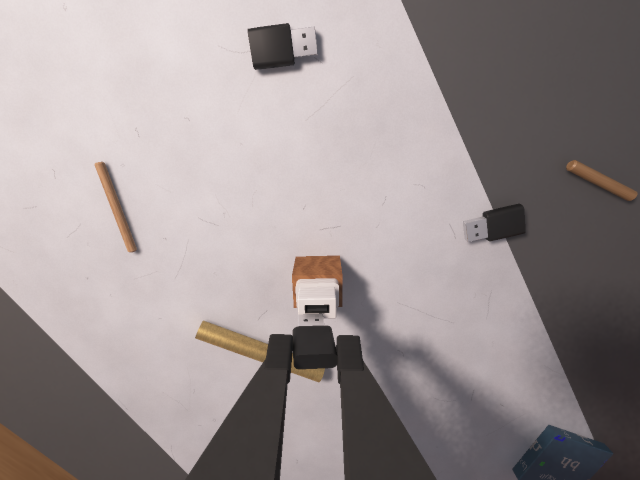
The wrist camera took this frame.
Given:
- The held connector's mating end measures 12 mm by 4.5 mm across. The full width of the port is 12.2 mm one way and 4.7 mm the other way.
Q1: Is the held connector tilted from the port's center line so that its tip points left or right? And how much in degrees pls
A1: left, 6°

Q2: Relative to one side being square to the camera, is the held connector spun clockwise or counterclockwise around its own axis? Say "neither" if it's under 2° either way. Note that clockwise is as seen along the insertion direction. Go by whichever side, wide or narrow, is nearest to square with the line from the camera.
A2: clockwise

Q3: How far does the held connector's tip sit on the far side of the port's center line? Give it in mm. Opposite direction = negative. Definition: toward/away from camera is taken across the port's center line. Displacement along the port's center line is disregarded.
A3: 4.0

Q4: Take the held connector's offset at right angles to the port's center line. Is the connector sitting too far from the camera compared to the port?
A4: Yes

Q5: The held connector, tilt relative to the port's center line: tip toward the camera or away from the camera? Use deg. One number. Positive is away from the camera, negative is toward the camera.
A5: 0
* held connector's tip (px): (310, 317)
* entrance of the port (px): (317, 309)
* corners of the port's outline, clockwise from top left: (304, 305), (329, 304), (329, 313), (304, 313)
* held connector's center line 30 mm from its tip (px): (315, 357)
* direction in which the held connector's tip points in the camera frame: [-0.09, -0.32, 0.94]
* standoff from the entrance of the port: 1.6 mm
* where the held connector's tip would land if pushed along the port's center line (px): (310, 315)
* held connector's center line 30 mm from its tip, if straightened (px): (308, 358)
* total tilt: 6°
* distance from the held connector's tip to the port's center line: 5.0 mm
